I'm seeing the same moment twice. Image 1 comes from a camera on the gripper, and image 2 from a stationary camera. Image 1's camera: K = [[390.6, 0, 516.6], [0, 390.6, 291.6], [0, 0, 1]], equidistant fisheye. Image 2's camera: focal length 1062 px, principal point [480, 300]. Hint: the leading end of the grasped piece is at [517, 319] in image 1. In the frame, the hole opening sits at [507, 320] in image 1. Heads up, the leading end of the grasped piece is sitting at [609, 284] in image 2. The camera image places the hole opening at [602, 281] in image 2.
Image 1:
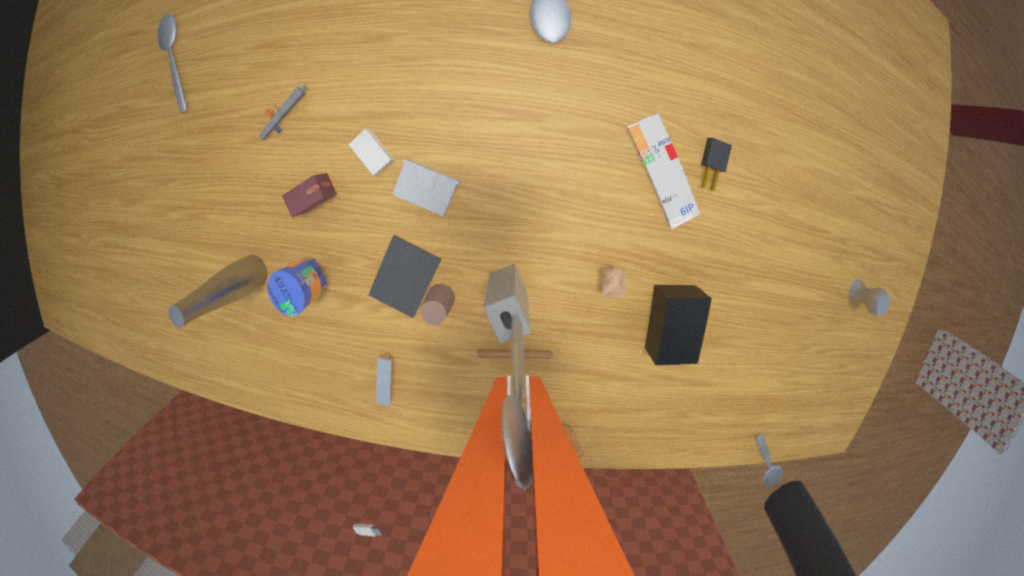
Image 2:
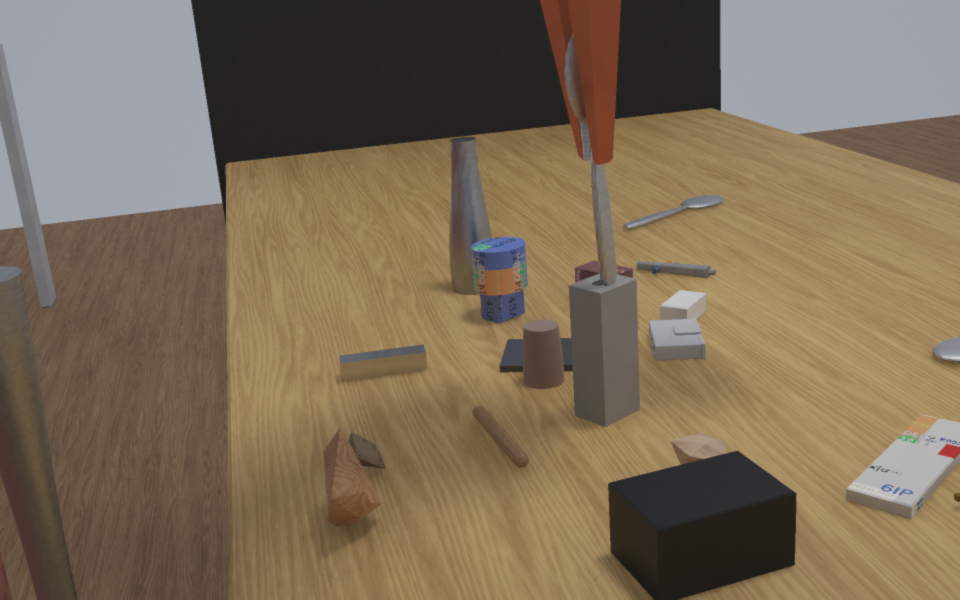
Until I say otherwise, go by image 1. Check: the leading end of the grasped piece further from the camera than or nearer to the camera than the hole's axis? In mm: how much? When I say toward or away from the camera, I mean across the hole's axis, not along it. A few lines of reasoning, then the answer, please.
Image 1: leading end at [517, 319], hole at [507, 320]
Image 2: leading end at [609, 284], hole at [602, 281]
Let g be the gap along the axis, d the offset away from image 1's camera, and s the offset to the right in image 1
s ≈ 5.5 mm
In image 1 it looks -0.8 mm out along the axis: 0.41 g + 0.91 d - 0.03 s = -0.8
In image 2 it looks -1.2 mm out along the axis: 0.95 g - 0.13 d - 0.28 s = -1.2
Solving: g = 0.2 mm, d = -0.8 mm
Answer: nearer, 0.8 mm
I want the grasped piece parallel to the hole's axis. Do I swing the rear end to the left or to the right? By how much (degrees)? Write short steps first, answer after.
Leading end at [517, 319]
50 mm back along its center line: [517, 371]
If it were straight, that would be at [517, 364]
The difference has a component of 0.1 px to the left
At about 2.23 px/mm, that's 0.1 / 2.23 = 0.0 mm
Its rear end leans asin(0.0 / 50) = 0° that way
Answer: 0°
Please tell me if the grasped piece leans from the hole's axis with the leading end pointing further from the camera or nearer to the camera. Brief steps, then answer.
Leading end at [517, 319]
50 mm back along its center line: [517, 371]
If it were straight, that would be at [517, 364]
The difference has a component of 6.6 px further from the camera
At about 1.9 px/mm, that's 6.6 / 1.9 = 3.5 mm
Its rear end leans asin(3.5 / 50) = 4° that way, so its leading end points nearer to the camera
Answer: nearer
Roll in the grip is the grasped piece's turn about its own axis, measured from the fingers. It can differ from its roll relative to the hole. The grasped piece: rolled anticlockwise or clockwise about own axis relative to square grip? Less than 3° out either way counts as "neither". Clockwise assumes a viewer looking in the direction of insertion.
anticlockwise
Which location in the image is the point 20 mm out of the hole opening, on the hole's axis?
[506, 336]
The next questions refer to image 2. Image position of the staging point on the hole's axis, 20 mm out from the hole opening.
[601, 239]
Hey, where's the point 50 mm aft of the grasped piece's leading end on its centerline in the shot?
[598, 175]
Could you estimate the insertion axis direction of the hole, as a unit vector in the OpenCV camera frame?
[0.07, 0.94, 0.32]
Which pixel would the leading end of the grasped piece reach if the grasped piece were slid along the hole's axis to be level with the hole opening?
[609, 284]
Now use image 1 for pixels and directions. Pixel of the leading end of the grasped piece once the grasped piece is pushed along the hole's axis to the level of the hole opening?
[517, 319]
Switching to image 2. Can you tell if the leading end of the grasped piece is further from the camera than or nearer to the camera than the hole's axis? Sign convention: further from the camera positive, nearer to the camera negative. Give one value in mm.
-4.6
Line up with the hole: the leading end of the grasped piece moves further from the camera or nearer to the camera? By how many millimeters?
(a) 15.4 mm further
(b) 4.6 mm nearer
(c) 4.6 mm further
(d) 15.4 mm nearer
c
